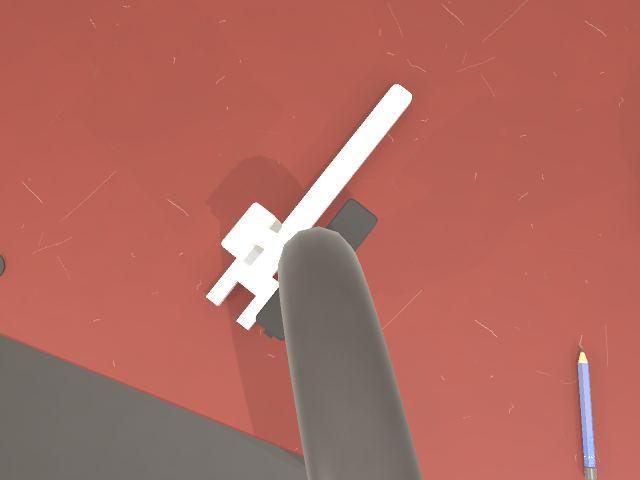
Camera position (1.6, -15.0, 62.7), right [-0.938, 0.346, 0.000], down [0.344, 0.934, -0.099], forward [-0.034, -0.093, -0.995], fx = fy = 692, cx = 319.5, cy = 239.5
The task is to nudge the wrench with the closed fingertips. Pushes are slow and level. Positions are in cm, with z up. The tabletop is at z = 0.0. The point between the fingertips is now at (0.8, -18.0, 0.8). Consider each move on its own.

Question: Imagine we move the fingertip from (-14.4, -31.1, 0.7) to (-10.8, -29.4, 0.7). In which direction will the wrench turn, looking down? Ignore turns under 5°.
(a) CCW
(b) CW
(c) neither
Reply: c

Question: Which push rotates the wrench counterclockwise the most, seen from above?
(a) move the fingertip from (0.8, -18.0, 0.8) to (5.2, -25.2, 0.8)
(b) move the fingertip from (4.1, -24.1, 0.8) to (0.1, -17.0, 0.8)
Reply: (b)
